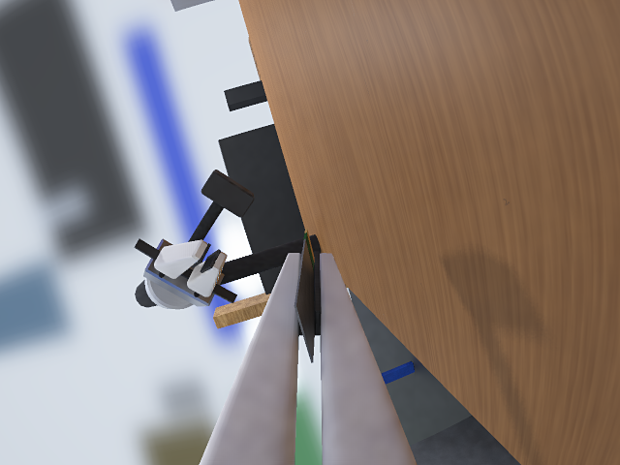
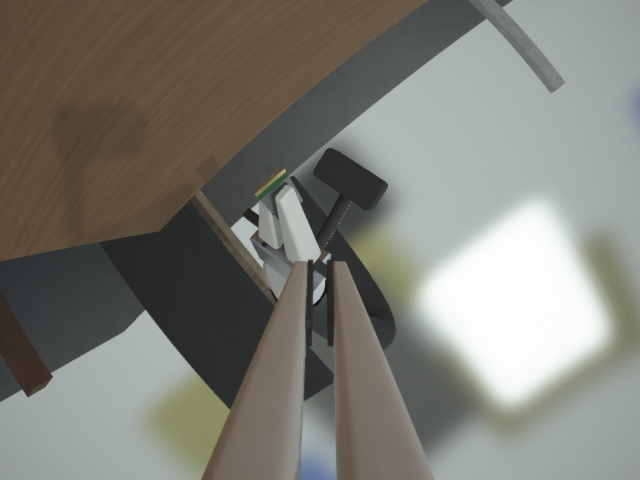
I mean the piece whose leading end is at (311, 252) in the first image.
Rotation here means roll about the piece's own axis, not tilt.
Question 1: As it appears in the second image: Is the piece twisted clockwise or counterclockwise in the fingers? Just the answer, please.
clockwise

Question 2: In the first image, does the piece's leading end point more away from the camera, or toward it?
away

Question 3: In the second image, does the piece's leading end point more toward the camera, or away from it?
toward
